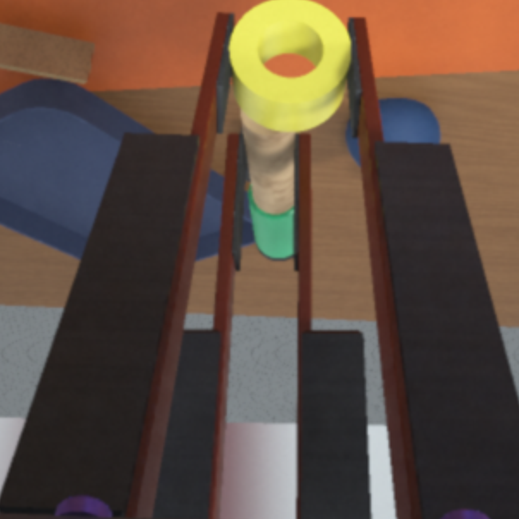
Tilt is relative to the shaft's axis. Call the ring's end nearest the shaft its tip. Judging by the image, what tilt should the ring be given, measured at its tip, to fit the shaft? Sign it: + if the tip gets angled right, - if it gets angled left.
3°
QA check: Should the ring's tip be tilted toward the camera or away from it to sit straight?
The tip should be tilted 3° toward the camera.
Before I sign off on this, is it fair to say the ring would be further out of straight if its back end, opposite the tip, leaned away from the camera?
No
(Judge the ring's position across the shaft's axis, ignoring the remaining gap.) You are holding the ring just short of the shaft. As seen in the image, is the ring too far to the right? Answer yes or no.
Yes
